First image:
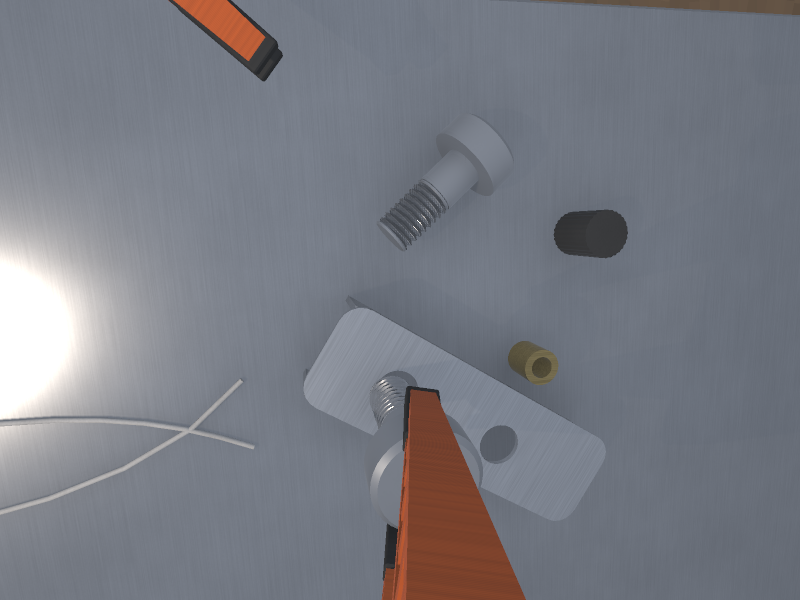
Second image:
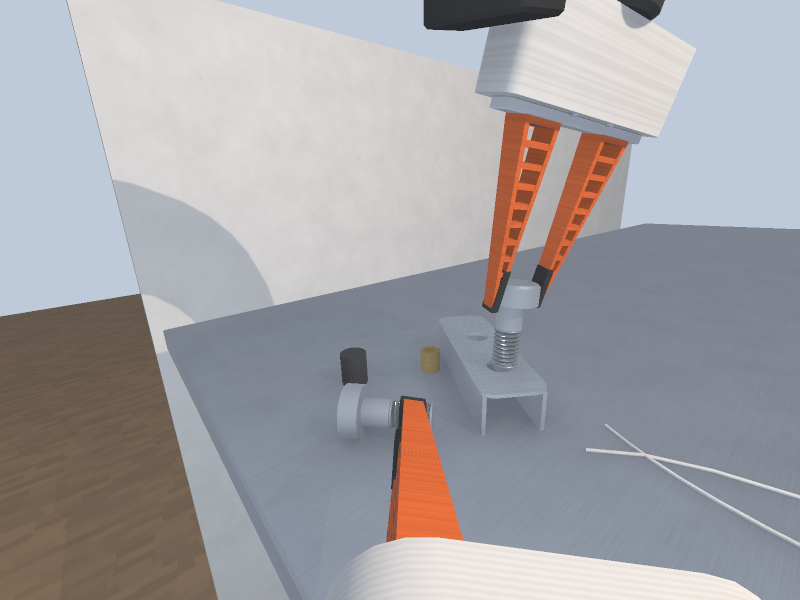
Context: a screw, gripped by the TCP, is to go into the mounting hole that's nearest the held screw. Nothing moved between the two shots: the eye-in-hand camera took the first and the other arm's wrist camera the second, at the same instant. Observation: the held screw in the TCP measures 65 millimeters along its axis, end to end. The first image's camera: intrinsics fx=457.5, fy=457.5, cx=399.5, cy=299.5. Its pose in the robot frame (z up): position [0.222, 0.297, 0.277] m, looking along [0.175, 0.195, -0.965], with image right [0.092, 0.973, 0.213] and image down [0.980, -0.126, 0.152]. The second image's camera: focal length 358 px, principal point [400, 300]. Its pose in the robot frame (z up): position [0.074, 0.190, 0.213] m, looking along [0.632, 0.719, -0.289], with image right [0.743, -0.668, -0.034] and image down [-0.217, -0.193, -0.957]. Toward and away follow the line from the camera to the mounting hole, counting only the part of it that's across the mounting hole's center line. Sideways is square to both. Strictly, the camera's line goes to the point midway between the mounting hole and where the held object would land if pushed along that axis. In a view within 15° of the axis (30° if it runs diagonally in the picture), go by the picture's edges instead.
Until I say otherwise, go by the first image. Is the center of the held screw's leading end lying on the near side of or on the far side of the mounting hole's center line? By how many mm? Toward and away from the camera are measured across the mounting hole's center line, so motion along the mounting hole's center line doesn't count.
2 mm to the near side
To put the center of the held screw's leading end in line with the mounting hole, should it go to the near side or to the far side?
far side
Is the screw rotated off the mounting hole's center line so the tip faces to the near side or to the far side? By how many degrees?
6° to the near side
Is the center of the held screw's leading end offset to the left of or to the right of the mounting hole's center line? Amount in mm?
3 mm left
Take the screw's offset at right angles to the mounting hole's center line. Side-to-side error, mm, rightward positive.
-3 mm
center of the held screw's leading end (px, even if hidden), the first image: [390, 394]
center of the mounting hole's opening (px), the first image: [397, 391]
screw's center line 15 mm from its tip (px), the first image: [397, 410]
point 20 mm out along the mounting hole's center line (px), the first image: [406, 408]
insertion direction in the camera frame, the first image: [-0.21, -0.15, 0.97]
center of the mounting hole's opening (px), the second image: [499, 365]
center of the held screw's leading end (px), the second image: [503, 363]
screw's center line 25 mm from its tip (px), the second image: [507, 333]
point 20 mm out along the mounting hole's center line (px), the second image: [500, 342]
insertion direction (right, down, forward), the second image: [0.03, 0.96, 0.29]
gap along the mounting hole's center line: 3 mm
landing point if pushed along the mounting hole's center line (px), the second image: [503, 367]
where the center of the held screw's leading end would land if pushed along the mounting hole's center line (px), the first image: [388, 392]
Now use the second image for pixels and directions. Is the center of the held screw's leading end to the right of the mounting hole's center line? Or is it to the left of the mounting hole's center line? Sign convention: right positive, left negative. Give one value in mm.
3
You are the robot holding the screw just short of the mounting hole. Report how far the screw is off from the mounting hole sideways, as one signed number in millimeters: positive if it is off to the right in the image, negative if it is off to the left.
+3 mm
